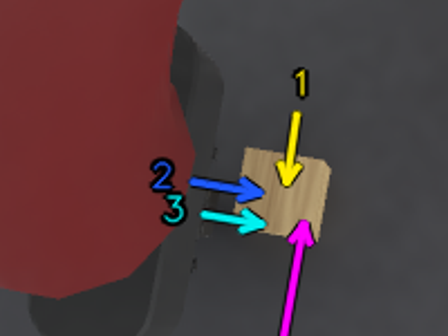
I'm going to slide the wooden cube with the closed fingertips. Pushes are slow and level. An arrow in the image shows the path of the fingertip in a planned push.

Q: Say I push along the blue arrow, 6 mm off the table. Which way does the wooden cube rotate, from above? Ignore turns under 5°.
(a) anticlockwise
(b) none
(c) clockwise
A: b
